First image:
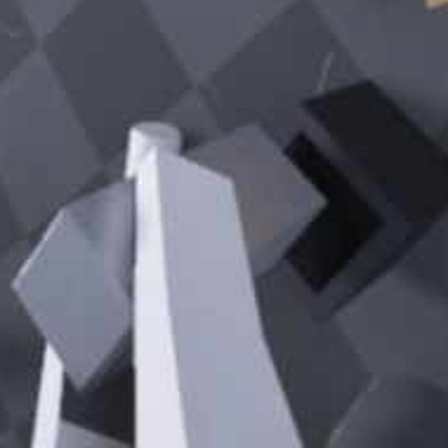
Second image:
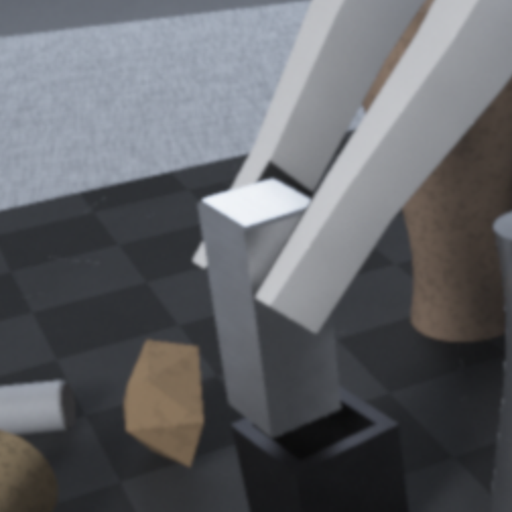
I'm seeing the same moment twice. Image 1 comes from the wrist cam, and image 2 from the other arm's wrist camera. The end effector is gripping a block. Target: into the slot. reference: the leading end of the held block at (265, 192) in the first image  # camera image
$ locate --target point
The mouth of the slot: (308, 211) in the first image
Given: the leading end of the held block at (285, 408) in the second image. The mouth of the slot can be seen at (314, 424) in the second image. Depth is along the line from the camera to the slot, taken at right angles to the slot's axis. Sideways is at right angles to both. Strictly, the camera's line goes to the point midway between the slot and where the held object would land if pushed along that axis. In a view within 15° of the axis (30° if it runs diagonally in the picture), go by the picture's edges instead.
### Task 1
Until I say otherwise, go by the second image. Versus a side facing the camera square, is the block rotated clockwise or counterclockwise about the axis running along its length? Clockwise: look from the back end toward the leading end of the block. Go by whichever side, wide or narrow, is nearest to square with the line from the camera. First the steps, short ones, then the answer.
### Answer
Across its leading end, its midline runs from (253, 422) to (315, 396)
Square to the camera, that would run from (248, 413) to (321, 404)
So it's rolled about 28° counterclockwise
Answer: Counterclockwise
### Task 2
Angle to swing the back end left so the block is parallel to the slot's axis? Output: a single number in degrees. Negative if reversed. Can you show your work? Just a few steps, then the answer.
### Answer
Leading end at (285, 408)
30 mm back along its center line: (269, 284)
If it were straight, that would be at (262, 283)
The difference has a component of 7.5 px right
At about 5.03 px/mm, that's 7.5 / 5.03 = 1.5 mm
Its back end leans asin(1.5 / 30) = 3° that way, so its leading end points left
Answer: 3
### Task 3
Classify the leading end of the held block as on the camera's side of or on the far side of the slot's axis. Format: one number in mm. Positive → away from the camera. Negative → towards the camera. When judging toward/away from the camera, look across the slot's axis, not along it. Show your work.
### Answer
The second image: leading end at (285, 408), slot at (314, 424)
The first image: leading end at (265, 192), slot at (308, 211)
Let g be the gap along the axis, d the offset away from the second image's camera, and s the offset to the right in the second image
s ≈ -5.6 mm
In the second image it looks 4.3 mm out along the axis: 0.85 g + 0.53 d + 0.01 s = 4.3
In the first image it looks 5.0 mm out along the axis: 0.56 g - 0.81 d + 0.17 s = 5.0
Solving: g = 6.8 mm, d = -2.7 mm
Answer: -2.7
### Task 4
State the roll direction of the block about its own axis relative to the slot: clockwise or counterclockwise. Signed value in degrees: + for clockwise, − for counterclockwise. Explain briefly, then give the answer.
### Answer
Across its leading end, its midline runs from (253, 422) to (315, 396)
Matched to the slot, that would run from (253, 422) to (315, 396)
So it's rolled about 0°
Answer: 0
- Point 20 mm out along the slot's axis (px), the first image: (246, 245)
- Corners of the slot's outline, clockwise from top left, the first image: (301, 128), (386, 222), (316, 297), (240, 202)
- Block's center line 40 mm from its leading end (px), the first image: (109, 280)
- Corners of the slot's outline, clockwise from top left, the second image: (251, 424), (326, 390), (377, 423), (300, 461)
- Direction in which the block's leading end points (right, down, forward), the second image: [0.00, 0.82, 0.57]
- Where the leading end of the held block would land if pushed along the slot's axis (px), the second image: (289, 434)
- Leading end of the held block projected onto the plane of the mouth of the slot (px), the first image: (285, 183)
